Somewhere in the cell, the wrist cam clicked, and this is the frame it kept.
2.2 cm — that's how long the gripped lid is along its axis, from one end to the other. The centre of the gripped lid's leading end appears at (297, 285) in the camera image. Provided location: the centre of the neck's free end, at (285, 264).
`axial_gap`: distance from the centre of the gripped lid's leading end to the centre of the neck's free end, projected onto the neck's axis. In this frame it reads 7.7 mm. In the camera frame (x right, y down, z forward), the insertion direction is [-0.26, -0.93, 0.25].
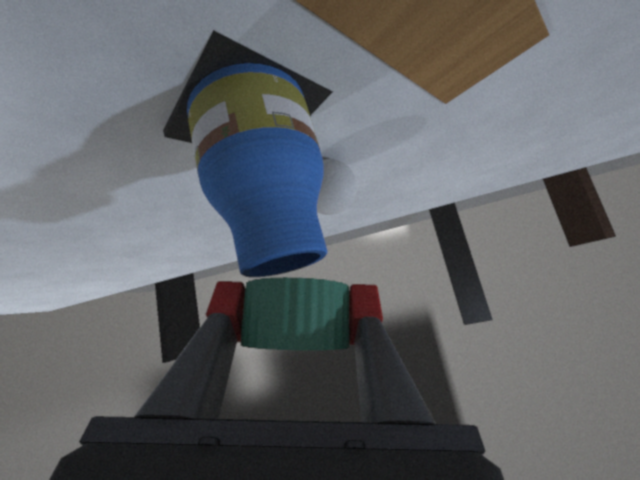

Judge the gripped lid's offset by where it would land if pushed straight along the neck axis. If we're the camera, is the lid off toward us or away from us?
away from us
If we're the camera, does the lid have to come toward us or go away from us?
toward us
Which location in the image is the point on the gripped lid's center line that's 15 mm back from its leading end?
(296, 325)
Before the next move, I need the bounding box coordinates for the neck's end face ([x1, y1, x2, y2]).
[242, 250, 326, 277]
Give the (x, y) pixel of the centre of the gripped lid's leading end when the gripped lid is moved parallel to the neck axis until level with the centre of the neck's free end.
(293, 266)
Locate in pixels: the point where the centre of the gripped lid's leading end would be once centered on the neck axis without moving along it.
(290, 285)
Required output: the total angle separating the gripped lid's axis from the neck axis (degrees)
16
